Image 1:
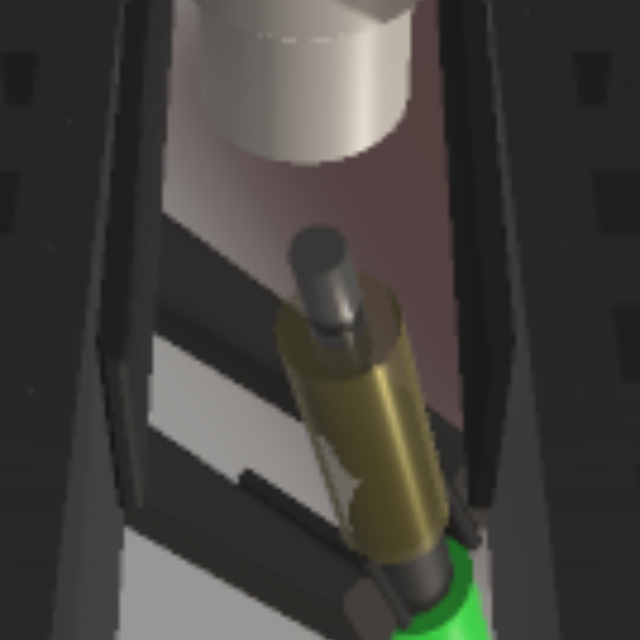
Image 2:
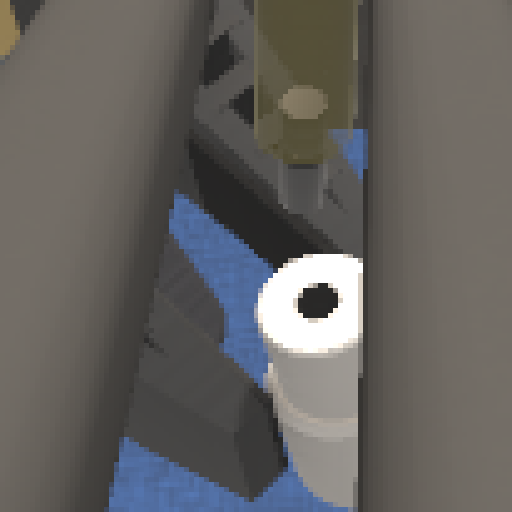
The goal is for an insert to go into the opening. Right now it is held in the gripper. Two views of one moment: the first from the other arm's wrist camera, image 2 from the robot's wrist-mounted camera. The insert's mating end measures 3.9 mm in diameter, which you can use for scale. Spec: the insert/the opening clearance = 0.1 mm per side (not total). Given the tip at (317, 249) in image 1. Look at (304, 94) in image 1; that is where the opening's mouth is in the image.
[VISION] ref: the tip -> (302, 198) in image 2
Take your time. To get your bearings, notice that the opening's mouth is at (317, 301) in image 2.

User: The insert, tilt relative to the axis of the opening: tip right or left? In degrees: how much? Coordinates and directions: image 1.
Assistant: 10° left

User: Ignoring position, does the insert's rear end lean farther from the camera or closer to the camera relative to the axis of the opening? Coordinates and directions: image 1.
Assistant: Farther

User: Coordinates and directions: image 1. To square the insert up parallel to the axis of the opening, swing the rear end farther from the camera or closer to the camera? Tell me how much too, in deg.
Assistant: 9° closer

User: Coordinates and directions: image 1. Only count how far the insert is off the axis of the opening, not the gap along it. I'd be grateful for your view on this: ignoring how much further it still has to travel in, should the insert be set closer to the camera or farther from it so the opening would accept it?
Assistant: closer

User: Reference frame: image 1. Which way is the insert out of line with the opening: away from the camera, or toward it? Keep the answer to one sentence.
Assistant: It is out of line away from the camera.
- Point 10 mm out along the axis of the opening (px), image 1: (303, 211)
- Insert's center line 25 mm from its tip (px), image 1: (371, 438)
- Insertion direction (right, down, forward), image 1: [0.01, -0.81, -0.59]
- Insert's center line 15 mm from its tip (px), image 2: (304, 79)
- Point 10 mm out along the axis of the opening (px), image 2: (294, 233)
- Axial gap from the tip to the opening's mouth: 15.3 mm
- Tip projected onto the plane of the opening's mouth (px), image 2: (337, 305)
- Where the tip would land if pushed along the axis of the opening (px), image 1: (319, 73)
